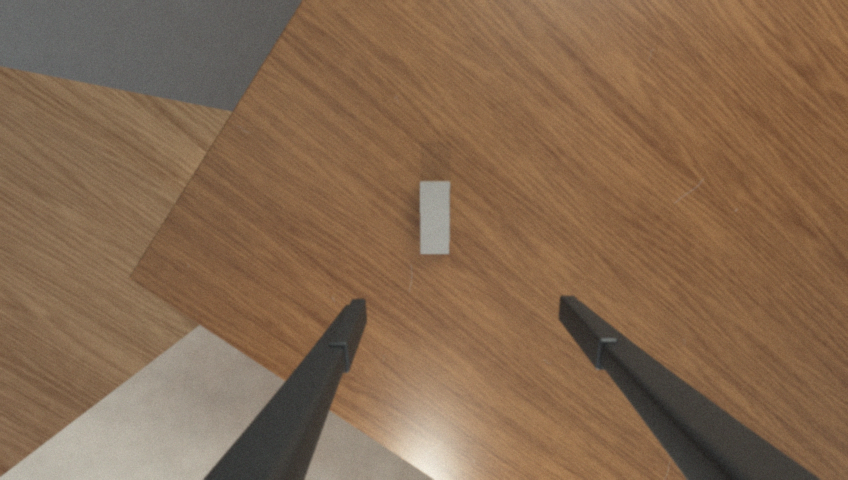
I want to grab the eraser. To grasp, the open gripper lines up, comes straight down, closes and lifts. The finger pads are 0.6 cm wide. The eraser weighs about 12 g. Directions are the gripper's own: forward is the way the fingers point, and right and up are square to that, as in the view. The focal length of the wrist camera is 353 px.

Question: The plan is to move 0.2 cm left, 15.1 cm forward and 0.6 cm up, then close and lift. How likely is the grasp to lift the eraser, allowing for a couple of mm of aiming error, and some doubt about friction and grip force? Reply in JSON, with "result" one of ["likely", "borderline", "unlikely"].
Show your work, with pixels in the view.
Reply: Open fingertips: (398, 213) and (484, 211)
Their height above the table: 1.8 cm
Way in: clear.
Between the pads: nothing. They close 0.6 cm short of it.
Answer: {"result": "unlikely"}
